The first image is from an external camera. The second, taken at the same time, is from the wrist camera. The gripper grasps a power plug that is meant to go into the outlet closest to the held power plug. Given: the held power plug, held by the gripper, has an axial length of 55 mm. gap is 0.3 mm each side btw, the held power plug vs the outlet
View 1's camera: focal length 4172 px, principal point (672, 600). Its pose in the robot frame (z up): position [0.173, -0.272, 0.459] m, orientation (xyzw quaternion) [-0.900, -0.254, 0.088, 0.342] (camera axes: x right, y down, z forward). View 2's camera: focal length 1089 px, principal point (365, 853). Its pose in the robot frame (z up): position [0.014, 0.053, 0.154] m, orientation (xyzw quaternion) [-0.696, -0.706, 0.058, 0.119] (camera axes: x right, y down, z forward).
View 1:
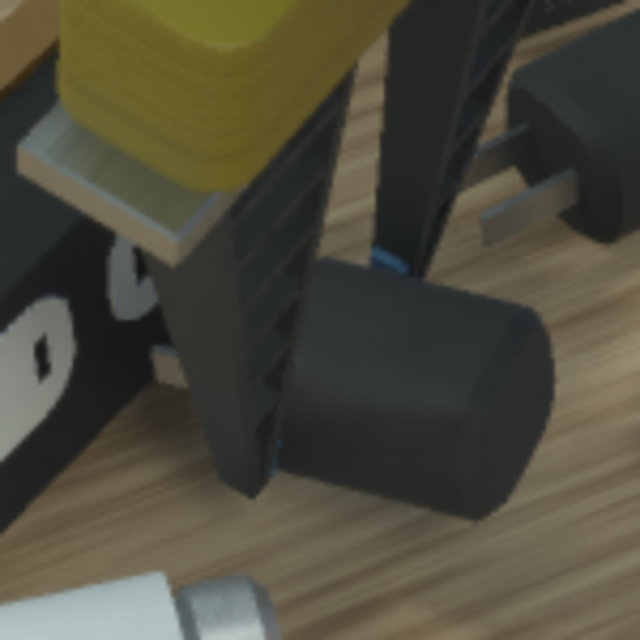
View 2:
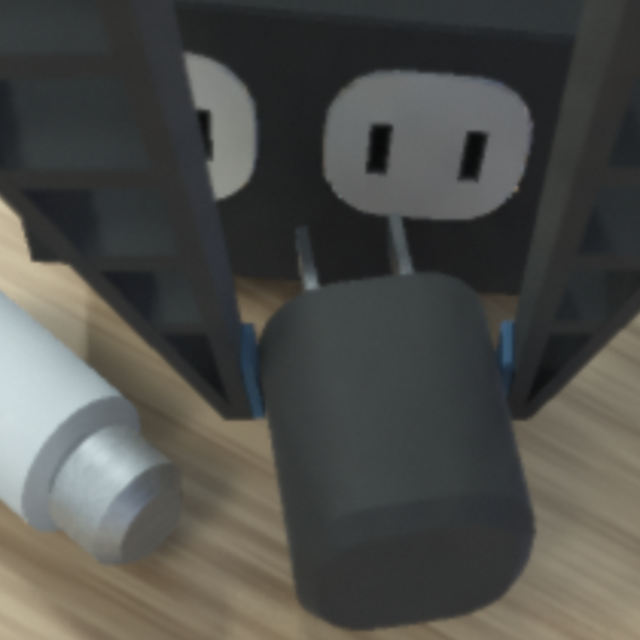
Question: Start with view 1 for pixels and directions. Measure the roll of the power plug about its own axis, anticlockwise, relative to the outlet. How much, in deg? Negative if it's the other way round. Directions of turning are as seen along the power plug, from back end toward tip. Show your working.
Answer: Across its tip, its midline runs from (152, 365) to (194, 295)
Matched to the outlet, that would run from (151, 362) to (195, 298)
So it's rolled about 5° anticlockwise
Answer: 5
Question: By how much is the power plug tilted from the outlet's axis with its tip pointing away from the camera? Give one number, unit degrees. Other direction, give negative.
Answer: -3
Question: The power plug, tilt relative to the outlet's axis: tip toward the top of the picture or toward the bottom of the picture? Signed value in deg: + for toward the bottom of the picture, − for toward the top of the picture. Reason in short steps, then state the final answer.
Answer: Tip at (173, 330)
50 mm back along its center line: (488, 411)
If it were straight, that would be at (462, 463)
The difference has a component of 58.7 px toward the top of the picture
At about 7.08 px/mm, that's 58.7 / 7.08 = 8.3 mm
Its back end leans asin(8.3 / 50) = 10° that way, so its tip points toward the bottom of the picture
Answer: 10
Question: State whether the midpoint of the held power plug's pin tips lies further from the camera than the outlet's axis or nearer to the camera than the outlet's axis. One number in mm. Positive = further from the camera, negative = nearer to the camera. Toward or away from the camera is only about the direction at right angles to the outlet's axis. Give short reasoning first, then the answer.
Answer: View 1: tip at (173, 330), outlet at (166, 235)
View 2: tip at (347, 237), outlet at (426, 153)
Let g be the gap along the axis, d the offset away from view 1's camera, and s the offset downward in view 1
s ≈ 12.2 mm
In view 1 it looks 6.5 mm out along the axis: 0.88 g + 0.47 d - 0.01 s = 6.5
In view 2 it looks -10.9 mm across the axis (right is positive): 0.5 d - 0.87 s = -10.9
Solving: g = 7.8 mm, d = -0.6 mm
Answer: -0.6
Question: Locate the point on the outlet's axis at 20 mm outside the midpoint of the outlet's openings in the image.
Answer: (279, 286)
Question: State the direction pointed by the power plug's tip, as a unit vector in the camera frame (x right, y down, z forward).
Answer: [-0.93, -0.25, 0.29]
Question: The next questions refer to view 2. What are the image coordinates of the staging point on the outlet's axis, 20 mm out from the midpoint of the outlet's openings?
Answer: (427, 278)
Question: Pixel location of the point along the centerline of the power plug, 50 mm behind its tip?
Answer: (410, 549)
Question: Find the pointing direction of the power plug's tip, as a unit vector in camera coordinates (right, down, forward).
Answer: [-0.16, -0.94, 0.30]
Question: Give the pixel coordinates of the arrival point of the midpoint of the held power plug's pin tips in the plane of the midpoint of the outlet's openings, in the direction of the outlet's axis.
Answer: (348, 191)
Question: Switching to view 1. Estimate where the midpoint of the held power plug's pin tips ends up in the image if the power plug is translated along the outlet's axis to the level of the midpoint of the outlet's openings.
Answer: (130, 310)
